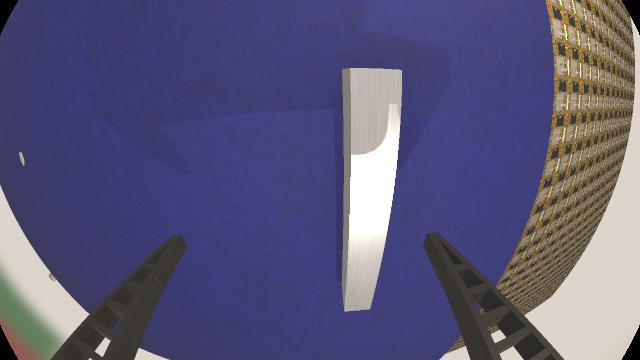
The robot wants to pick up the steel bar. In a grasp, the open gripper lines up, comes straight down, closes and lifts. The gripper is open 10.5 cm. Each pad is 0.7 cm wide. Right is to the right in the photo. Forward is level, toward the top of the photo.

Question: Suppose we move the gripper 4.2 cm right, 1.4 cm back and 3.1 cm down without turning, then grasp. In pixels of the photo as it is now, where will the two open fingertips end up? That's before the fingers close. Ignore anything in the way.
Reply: [285, 225] and [457, 215]

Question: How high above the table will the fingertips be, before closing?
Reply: 0.8 cm

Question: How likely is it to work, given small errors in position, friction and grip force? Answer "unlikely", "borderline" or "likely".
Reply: likely
